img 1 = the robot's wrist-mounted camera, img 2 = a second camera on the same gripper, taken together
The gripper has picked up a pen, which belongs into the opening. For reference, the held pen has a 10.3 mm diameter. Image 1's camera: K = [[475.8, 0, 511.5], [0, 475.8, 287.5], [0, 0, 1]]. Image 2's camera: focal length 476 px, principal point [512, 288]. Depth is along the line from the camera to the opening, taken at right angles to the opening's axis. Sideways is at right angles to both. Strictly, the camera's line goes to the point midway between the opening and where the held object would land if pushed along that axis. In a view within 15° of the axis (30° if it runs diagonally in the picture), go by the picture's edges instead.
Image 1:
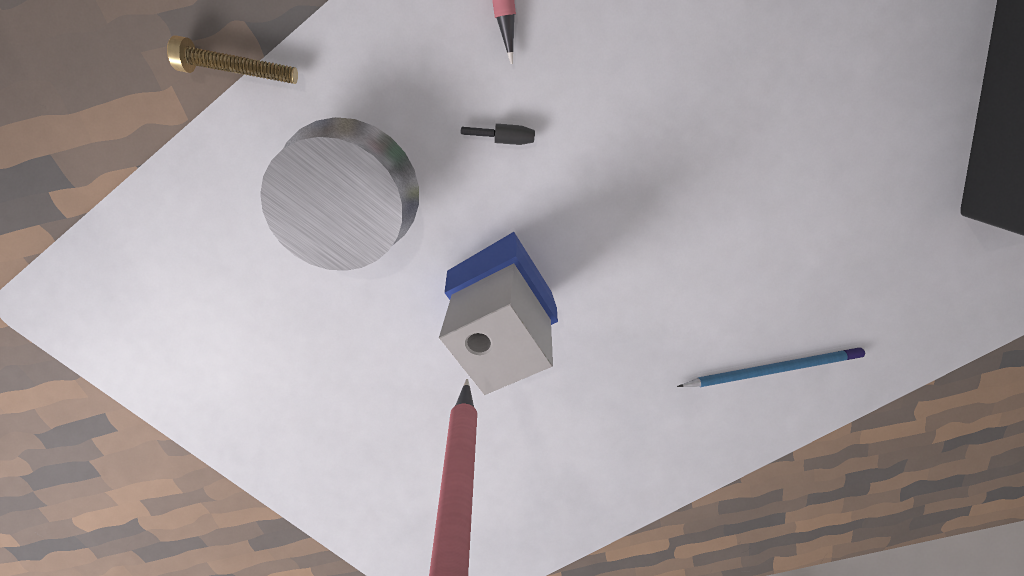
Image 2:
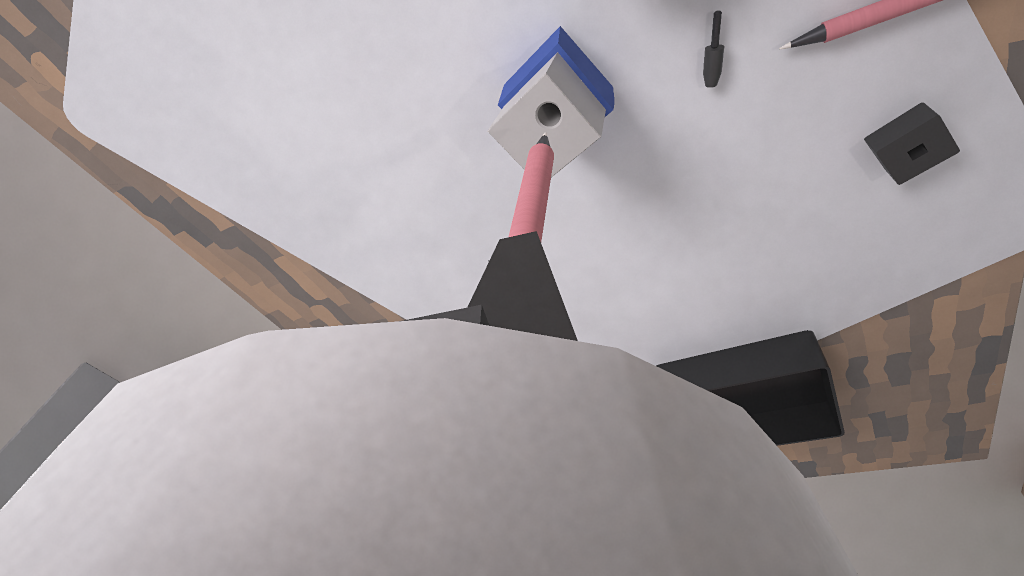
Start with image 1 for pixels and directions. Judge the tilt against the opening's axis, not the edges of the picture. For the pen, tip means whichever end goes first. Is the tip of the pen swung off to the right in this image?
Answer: No.

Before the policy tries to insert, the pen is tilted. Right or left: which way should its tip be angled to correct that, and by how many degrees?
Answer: Right, 3.3 degrees

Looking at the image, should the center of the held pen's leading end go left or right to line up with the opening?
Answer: Right

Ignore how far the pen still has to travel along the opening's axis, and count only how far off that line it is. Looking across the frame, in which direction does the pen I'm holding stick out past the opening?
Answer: To the left.

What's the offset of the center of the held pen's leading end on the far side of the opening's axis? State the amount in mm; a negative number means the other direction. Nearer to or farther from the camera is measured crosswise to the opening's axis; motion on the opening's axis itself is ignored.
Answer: -3.0

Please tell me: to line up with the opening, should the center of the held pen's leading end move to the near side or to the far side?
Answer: Far side

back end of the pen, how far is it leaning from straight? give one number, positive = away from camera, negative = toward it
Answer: -3.9°

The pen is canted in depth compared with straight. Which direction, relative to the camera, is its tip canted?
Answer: Away from the camera
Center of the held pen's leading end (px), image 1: [467, 379]
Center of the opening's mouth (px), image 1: [478, 344]
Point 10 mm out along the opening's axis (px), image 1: [476, 357]
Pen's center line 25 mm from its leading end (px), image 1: [463, 421]
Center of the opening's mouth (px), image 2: [548, 115]
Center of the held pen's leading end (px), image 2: [545, 133]
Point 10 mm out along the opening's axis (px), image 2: [545, 122]
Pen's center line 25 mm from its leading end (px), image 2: [540, 160]
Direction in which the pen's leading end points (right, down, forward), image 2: [0.13, -0.66, 0.74]
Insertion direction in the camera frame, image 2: [0.21, -0.61, 0.76]
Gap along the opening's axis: 29.6 mm
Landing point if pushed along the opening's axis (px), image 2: [555, 110]
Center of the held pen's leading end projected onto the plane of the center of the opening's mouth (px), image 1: [475, 338]
